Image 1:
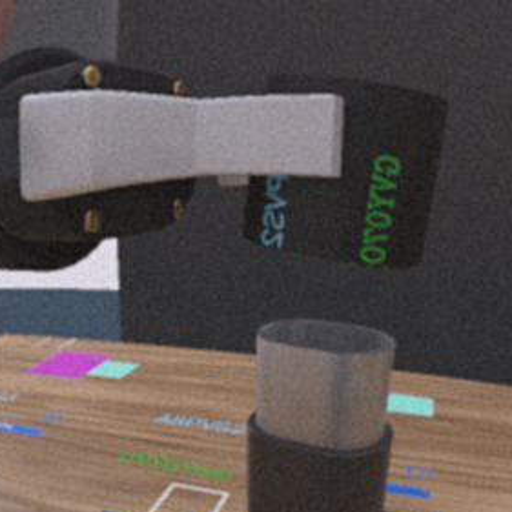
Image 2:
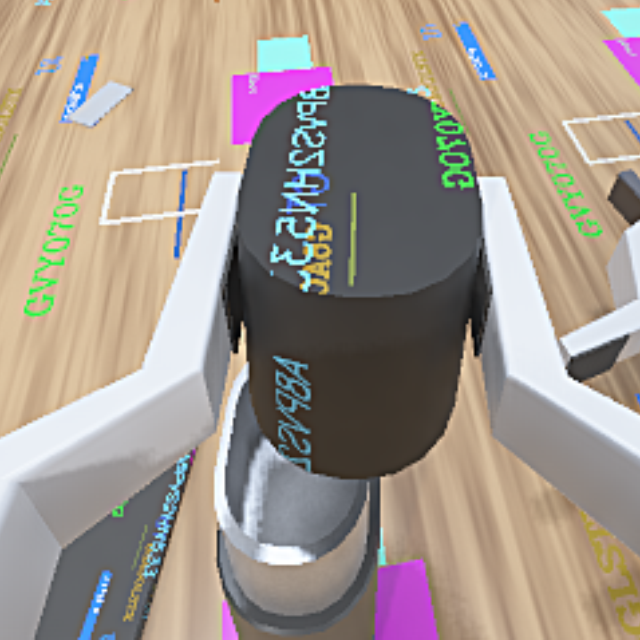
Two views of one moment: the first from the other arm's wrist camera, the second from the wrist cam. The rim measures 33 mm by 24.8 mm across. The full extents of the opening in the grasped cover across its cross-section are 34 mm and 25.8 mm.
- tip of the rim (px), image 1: (325, 335)
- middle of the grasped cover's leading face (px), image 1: (331, 245)
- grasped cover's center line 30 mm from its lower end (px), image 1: (351, 106)
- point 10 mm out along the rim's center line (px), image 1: (327, 294)
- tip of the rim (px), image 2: (295, 437)
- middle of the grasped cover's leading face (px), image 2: (354, 340)
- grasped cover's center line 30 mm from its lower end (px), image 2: (360, 191)
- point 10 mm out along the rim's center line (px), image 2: (292, 407)
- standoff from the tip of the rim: 23 mm
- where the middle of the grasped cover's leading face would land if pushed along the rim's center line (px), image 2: (354, 413)
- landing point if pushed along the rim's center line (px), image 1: (325, 348)

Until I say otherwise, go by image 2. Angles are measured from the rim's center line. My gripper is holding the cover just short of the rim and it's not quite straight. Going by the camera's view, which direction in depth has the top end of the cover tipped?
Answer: Away from the camera

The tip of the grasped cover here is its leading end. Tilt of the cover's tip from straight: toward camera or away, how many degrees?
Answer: Toward, 6°

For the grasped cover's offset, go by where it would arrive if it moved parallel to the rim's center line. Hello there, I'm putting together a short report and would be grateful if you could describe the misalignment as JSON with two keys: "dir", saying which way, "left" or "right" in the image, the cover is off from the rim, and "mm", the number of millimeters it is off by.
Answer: {"dir": "right", "mm": 10}

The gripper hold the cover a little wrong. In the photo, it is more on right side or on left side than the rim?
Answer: Right side

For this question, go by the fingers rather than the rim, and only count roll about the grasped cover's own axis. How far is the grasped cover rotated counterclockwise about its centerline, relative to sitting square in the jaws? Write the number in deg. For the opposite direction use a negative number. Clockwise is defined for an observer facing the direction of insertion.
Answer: 0

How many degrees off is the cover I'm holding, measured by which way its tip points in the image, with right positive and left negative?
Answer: -2°

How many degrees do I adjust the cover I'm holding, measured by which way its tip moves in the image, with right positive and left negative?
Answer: 2°

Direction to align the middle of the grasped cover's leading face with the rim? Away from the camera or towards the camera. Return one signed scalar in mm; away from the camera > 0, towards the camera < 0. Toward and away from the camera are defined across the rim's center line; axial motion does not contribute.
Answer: -3
